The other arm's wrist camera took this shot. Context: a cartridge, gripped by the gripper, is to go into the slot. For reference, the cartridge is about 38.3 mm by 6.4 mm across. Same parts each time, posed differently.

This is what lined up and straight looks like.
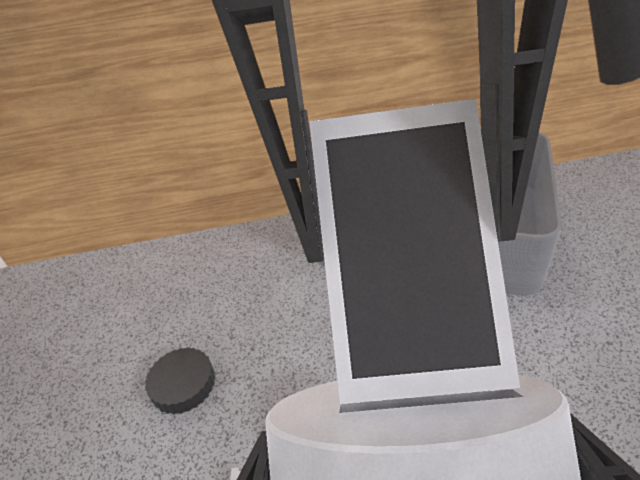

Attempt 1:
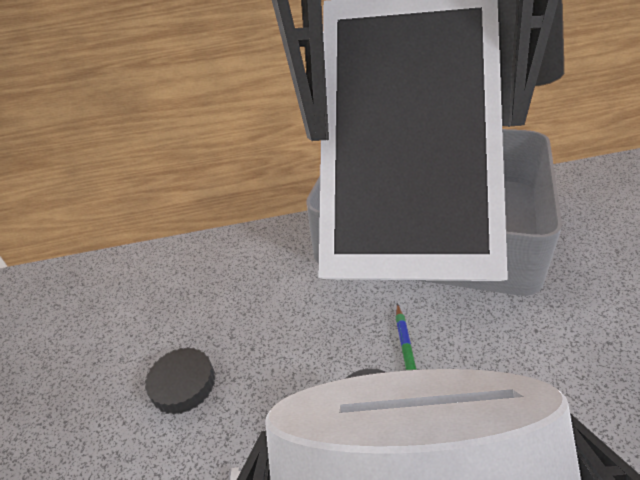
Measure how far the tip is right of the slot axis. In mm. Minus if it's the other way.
-0.5

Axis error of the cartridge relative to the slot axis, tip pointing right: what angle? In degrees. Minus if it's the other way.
-7

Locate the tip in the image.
[409, 279]

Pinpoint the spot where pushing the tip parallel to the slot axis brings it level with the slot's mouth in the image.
[426, 409]

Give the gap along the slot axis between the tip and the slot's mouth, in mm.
26.9 mm

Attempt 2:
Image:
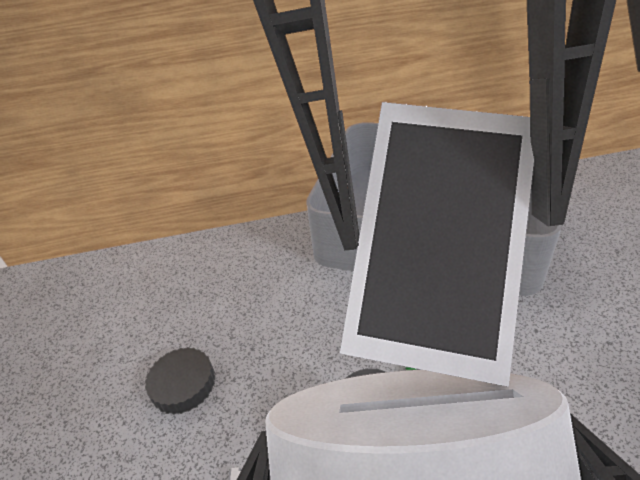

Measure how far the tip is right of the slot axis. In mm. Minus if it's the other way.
-0.6

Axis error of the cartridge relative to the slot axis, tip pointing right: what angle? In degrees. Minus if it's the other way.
-16

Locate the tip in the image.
[420, 368]

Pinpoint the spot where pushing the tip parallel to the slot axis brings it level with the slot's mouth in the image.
[423, 393]

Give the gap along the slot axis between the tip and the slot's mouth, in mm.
6.0 mm

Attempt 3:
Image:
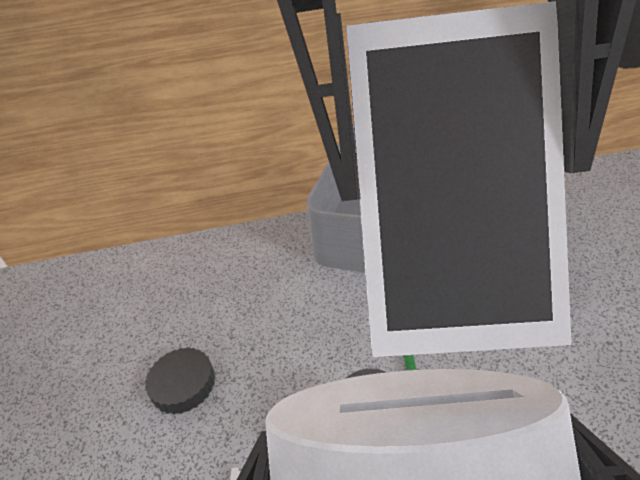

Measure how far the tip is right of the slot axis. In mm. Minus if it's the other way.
9.4

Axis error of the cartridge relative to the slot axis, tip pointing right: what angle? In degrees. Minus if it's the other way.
-4

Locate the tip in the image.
[466, 345]

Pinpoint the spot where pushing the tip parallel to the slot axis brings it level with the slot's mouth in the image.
[475, 408]

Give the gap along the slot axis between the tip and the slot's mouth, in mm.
12.3 mm

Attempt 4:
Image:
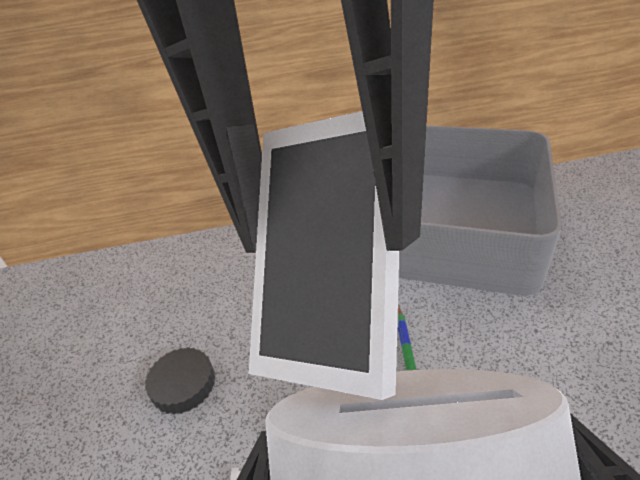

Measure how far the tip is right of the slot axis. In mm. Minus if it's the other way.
-24.9

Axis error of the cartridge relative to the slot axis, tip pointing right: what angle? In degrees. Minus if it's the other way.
-9

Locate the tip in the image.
[316, 383]

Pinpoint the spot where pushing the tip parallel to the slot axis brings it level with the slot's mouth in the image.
[318, 404]

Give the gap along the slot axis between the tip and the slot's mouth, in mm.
4.8 mm

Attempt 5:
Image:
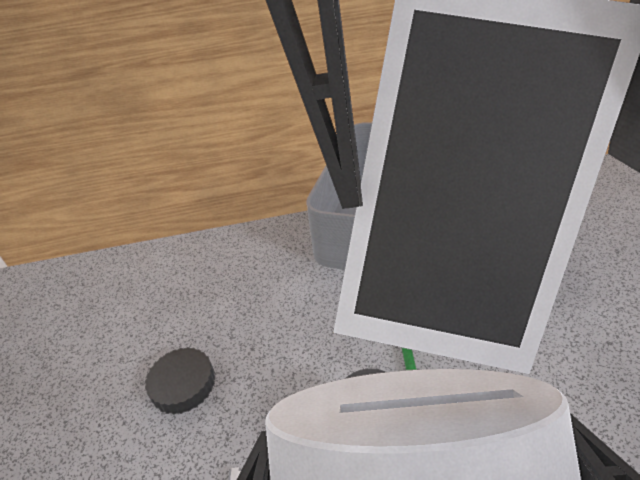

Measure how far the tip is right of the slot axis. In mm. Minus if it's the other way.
1.6

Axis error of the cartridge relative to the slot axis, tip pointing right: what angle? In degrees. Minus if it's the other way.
-19

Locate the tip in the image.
[428, 344]

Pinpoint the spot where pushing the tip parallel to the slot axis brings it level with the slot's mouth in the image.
[437, 413]

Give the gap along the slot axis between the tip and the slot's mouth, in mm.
13.4 mm

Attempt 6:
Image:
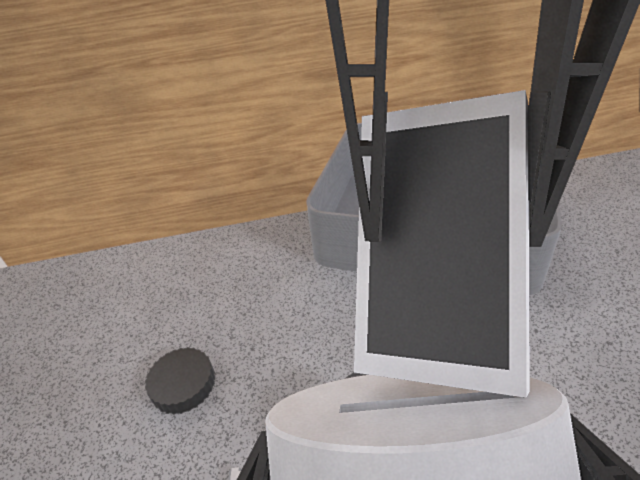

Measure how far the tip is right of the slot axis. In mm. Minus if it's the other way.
2.4

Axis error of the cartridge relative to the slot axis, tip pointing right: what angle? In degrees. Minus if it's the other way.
-8

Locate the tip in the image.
[435, 381]

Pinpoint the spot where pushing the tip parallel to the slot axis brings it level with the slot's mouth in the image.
[437, 396]

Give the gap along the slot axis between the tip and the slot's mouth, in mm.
3.3 mm

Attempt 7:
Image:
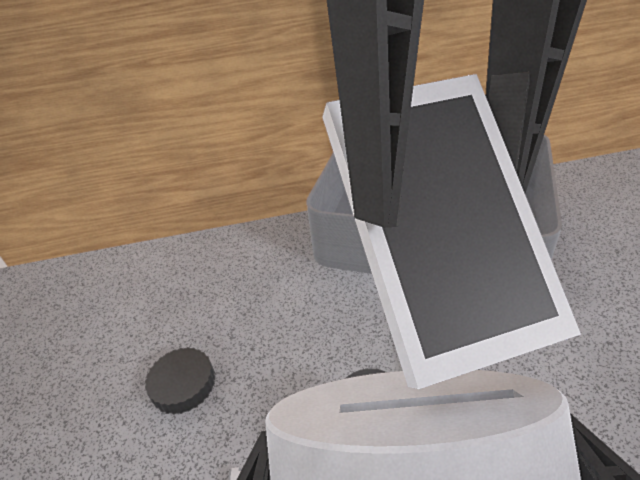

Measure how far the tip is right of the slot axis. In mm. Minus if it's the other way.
15.1

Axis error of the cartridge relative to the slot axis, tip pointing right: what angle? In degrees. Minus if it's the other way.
11

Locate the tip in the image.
[495, 360]

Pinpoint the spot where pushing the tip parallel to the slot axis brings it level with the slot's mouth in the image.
[500, 399]

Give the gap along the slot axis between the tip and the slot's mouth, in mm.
8.0 mm
